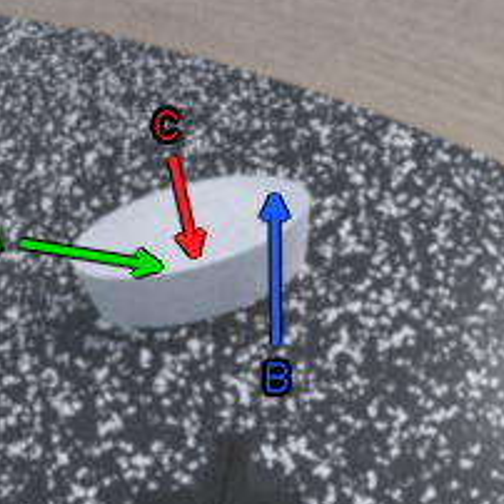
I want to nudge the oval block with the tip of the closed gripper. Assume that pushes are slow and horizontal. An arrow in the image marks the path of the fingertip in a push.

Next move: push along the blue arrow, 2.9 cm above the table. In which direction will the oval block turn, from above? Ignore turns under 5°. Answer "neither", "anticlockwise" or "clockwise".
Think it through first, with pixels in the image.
The push goes from (275, 342) to (274, 197).
In the image, it goes mostly up.
The center of mass is at (196, 252). Projected to the push's height, it's at (194, 242).
The push's line passes right of the center of mass.
Pushing up, right of the center of mass, turns it counterclockwise.
Answer: anticlockwise
